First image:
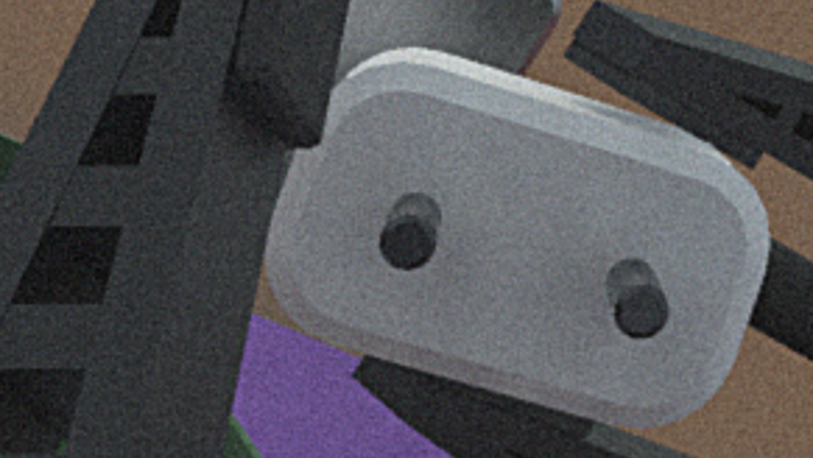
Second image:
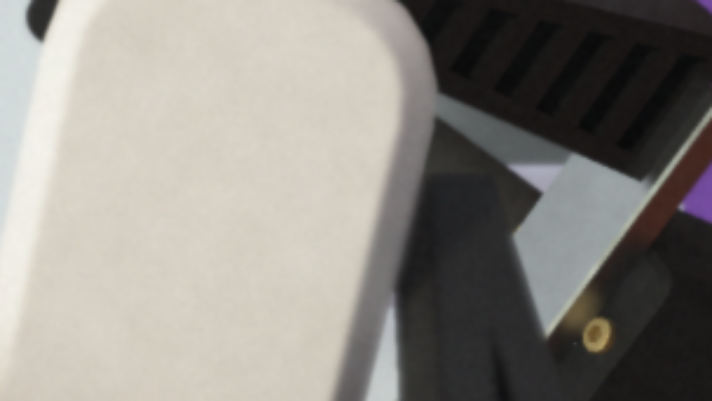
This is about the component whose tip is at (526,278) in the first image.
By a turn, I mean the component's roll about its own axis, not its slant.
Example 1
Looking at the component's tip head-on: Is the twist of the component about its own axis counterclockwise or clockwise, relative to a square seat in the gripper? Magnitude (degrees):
counterclockwise, 13°
